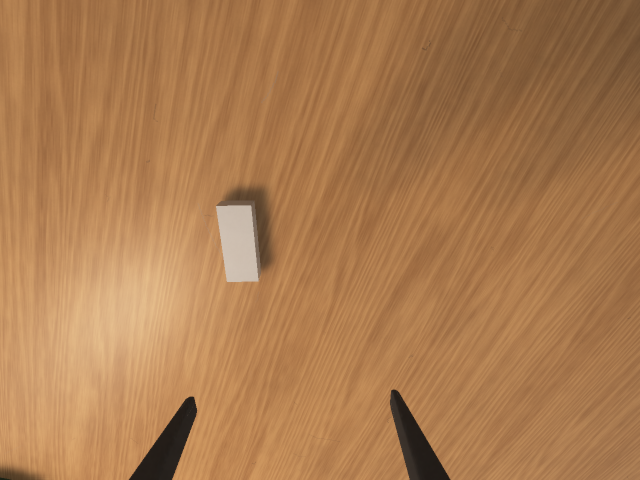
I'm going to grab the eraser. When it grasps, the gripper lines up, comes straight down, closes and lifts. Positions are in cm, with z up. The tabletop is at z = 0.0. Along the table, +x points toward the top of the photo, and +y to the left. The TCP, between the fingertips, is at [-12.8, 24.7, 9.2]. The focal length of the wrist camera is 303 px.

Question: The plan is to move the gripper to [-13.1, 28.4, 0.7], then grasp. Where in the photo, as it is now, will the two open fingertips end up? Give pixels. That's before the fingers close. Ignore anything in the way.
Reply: [185, 295] and [303, 291]

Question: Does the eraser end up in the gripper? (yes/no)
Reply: no
